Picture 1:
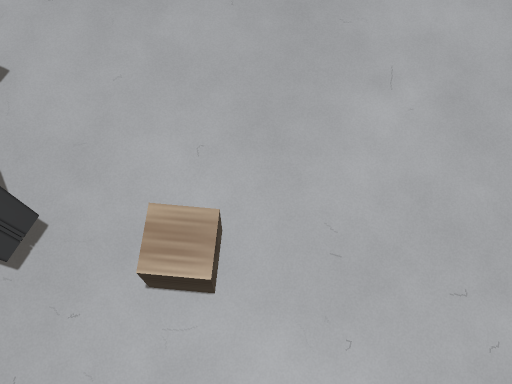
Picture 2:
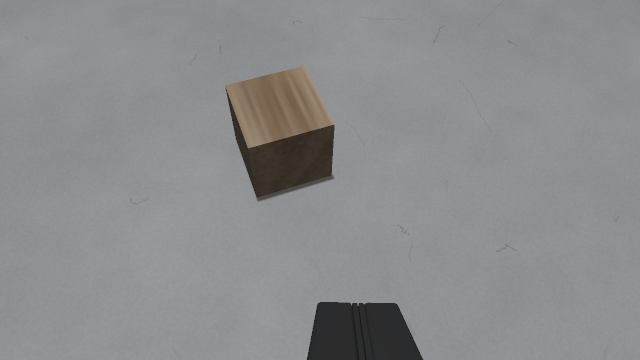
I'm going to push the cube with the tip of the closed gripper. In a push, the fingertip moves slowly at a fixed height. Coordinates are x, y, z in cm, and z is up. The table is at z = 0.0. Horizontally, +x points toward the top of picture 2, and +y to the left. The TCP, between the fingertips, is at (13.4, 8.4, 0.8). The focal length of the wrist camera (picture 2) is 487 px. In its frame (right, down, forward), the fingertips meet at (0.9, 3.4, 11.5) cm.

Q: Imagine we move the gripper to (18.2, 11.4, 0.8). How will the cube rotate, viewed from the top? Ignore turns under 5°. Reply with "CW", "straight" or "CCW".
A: CW

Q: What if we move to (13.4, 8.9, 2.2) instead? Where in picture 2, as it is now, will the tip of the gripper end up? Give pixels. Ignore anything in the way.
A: (338, 300)
